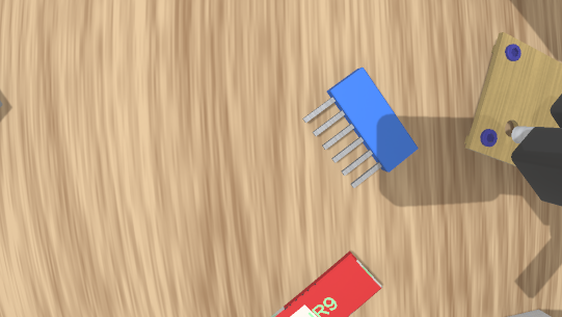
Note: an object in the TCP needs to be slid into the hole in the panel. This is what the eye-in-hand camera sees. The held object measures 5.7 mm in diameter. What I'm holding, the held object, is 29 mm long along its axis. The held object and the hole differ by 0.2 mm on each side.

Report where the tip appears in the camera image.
(518, 134)

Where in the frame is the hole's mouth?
(511, 128)

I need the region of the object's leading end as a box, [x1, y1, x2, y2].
[511, 126, 525, 143]

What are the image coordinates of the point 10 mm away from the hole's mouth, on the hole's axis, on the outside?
(529, 129)

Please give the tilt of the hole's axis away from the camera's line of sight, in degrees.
35°

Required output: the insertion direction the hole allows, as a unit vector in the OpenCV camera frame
[-0.30, 0.02, 0.95]

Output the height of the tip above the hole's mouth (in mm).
6.5 mm

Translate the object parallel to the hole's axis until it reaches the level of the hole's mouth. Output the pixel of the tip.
(507, 133)

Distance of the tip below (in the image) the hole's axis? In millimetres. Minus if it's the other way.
1.9

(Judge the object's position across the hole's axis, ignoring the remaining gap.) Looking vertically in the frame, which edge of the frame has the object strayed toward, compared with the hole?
The bottom edge

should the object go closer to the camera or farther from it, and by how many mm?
farther from the camera, 1.8 mm

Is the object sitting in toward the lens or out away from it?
in

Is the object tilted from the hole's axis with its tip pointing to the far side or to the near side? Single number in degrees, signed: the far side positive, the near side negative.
0
